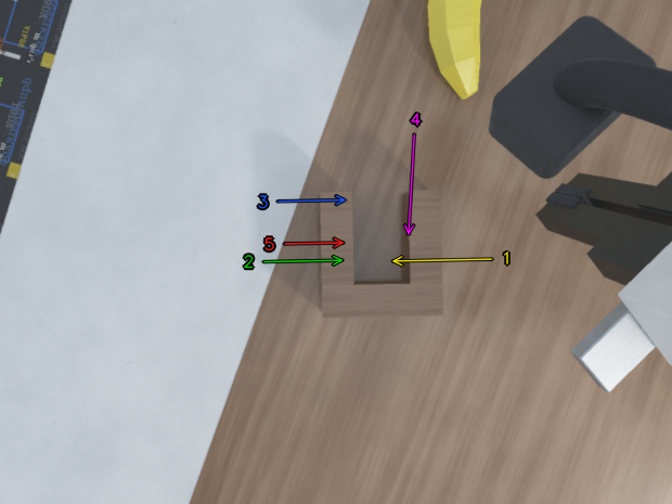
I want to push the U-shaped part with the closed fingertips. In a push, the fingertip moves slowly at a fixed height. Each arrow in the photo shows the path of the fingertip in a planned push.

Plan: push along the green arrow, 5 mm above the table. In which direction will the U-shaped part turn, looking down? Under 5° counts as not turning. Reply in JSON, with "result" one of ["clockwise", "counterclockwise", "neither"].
{"result": "neither"}
